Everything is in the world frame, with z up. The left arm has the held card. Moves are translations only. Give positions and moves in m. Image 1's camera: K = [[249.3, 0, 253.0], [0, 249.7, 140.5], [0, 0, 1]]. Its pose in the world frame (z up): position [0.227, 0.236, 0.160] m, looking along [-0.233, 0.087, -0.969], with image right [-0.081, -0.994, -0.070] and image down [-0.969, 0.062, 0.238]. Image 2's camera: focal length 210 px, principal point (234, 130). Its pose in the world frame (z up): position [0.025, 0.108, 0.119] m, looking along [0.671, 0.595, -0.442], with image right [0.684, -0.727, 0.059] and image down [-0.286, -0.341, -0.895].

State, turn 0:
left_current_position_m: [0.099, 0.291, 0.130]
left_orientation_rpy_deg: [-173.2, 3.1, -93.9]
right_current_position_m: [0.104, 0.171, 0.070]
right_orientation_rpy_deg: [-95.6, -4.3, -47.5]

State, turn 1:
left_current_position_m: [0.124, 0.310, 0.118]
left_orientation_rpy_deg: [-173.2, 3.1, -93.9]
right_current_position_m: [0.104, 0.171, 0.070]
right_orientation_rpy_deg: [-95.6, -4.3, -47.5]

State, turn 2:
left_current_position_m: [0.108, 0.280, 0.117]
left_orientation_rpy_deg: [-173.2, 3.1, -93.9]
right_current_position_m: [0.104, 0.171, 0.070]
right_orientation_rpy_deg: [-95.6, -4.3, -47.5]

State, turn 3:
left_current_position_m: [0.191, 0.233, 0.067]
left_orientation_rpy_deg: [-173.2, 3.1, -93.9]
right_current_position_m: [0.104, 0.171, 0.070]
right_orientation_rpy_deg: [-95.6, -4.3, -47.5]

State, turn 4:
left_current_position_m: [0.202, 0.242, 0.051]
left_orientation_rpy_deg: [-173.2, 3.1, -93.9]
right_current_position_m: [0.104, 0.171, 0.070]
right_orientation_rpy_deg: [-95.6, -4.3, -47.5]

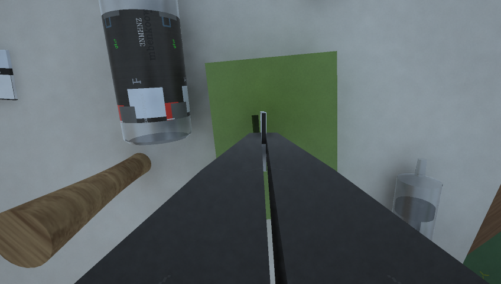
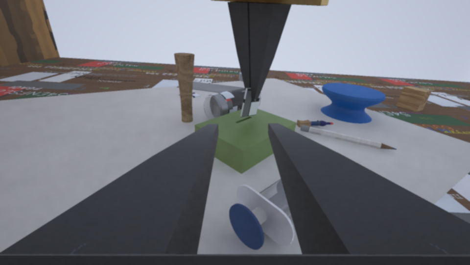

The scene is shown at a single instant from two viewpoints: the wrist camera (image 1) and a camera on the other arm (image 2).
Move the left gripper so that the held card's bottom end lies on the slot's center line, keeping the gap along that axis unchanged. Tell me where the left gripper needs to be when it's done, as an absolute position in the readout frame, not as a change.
[0.199, 0.246, 0.051]
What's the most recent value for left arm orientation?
[-173.2, 3.1, -93.9]
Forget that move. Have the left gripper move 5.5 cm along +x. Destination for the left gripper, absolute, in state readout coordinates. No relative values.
[0.257, 0.242, 0.051]
